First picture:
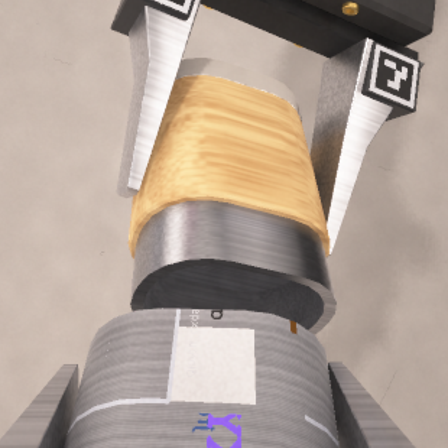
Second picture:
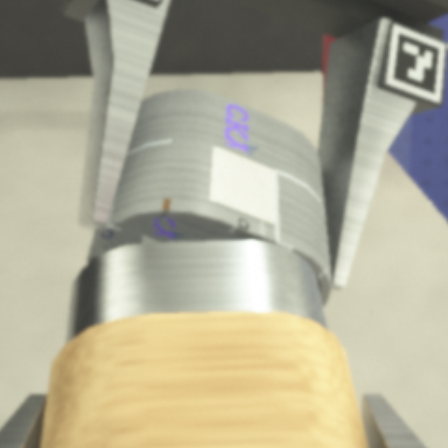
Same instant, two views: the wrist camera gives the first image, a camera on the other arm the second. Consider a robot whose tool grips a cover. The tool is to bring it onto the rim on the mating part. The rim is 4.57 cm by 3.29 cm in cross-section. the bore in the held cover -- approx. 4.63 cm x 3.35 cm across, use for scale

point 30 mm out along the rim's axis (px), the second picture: (187, 181)

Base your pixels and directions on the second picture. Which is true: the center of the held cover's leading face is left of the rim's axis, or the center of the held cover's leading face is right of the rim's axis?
right
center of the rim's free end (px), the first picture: (234, 309)

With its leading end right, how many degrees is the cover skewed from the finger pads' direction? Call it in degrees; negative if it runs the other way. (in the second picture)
-4
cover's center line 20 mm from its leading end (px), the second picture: (214, 202)

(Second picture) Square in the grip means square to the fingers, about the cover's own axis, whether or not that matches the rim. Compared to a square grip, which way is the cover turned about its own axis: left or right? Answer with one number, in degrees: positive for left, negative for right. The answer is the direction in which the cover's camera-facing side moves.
-3

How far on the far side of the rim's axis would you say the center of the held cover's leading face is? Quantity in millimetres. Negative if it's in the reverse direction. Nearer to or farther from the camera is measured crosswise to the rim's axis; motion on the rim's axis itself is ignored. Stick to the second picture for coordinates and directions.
7.4

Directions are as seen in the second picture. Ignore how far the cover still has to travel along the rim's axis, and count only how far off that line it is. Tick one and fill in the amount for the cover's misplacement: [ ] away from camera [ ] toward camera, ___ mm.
Away from camera, 7.4 mm

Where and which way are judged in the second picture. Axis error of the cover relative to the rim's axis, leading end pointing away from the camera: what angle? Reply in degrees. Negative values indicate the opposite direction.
4

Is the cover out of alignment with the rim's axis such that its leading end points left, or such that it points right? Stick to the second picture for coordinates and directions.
left

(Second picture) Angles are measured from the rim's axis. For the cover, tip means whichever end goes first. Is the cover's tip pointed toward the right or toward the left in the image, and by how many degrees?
Toward the left, 7°
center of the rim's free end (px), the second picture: (194, 300)
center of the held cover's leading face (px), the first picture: (207, 364)
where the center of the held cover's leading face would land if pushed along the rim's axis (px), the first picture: (206, 321)
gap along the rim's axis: 9.2 mm
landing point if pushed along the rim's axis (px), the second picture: (212, 323)
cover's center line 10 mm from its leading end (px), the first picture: (204, 414)

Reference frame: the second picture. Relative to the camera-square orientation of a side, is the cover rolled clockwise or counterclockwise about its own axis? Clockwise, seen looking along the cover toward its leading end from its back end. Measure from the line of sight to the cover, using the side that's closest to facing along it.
counterclockwise
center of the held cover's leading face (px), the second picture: (209, 281)

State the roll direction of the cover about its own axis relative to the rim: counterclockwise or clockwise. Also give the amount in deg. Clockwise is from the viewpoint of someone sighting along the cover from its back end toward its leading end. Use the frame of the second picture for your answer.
25 deg counterclockwise

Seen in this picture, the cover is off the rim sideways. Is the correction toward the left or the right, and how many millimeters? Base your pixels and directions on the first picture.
Toward the right, 6.4 mm

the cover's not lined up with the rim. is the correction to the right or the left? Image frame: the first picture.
to the right

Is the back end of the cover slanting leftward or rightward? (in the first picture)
It slants leftward.

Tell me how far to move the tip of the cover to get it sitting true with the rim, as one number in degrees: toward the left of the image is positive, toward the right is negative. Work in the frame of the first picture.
4°
